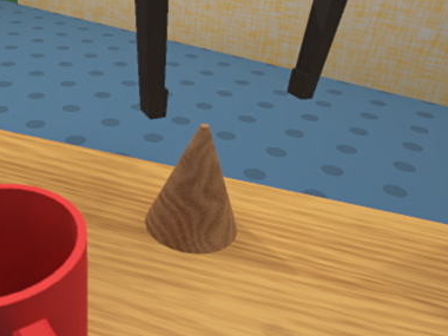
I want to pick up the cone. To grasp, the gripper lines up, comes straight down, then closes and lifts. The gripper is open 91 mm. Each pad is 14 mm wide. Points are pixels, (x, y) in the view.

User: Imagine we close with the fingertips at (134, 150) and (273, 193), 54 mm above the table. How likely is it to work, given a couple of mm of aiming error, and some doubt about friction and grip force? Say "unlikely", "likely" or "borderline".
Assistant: unlikely
